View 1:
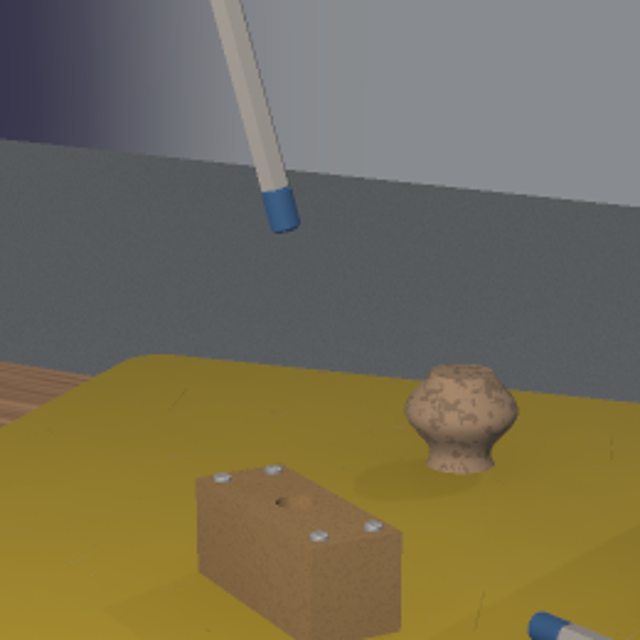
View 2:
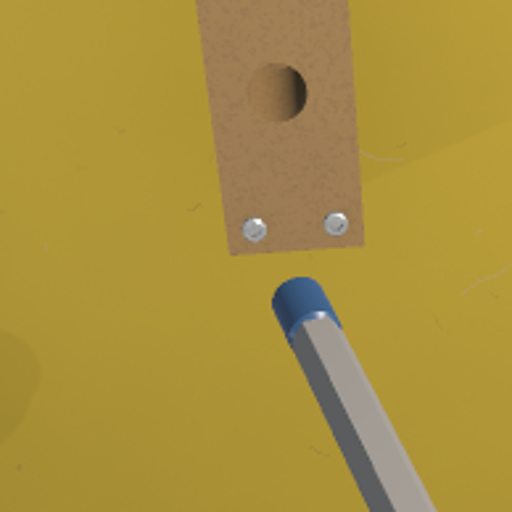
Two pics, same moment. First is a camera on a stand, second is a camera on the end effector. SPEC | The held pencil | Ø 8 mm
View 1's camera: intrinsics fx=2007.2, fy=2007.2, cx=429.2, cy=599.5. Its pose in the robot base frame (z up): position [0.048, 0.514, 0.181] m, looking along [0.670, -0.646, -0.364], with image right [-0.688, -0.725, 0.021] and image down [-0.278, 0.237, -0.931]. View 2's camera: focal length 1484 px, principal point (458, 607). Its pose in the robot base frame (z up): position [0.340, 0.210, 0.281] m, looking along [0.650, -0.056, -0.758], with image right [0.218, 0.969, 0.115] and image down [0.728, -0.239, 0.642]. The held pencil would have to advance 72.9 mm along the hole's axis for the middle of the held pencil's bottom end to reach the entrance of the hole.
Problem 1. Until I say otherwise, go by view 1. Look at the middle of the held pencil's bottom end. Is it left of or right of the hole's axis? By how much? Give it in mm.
left, 2.1 mm

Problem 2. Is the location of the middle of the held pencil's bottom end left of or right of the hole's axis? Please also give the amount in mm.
left, 2.1 mm

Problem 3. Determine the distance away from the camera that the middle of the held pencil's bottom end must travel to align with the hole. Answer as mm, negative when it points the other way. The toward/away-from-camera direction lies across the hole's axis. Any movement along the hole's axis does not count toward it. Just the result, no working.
-2.0

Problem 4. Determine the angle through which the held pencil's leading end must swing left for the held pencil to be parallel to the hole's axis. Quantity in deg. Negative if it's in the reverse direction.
15

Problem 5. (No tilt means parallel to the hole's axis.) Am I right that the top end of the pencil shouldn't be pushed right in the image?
No
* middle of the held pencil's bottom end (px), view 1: (286, 229)
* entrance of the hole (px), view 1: (296, 502)
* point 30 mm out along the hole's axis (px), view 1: (295, 394)
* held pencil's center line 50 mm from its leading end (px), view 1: (234, 34)
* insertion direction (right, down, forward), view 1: [-0.02, 0.93, 0.36]
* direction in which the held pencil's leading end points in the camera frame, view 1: [0.23, 0.89, 0.39]
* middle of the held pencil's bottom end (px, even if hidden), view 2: (296, 296)
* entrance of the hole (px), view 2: (277, 93)
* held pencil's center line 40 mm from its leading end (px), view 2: (378, 462)
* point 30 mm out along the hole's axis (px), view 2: (281, 160)
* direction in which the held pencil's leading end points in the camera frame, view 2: [-0.34, -0.68, 0.65]
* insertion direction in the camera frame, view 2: [-0.11, -0.64, 0.76]
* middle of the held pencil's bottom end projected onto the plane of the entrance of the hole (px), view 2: (283, 107)
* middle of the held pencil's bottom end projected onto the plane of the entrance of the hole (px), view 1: (288, 499)
